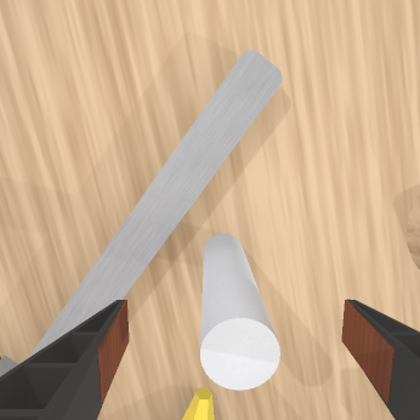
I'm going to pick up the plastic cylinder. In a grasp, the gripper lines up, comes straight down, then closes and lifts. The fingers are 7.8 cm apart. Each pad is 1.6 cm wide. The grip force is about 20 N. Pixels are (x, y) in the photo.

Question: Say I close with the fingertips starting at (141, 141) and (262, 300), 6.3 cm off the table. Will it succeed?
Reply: No.
